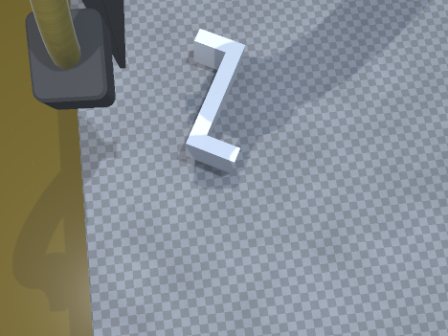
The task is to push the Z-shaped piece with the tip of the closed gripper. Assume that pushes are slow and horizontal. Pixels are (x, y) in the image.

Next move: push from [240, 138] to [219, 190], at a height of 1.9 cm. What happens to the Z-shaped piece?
It slides, and turns clockwise by about 15° (seen from above).
